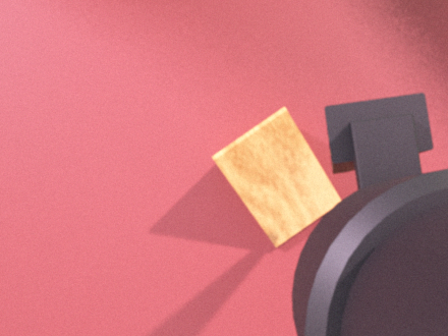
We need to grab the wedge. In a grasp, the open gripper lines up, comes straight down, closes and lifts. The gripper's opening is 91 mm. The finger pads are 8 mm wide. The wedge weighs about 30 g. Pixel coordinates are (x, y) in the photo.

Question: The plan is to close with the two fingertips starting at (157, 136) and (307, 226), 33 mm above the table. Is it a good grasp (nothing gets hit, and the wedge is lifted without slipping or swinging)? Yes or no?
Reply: No
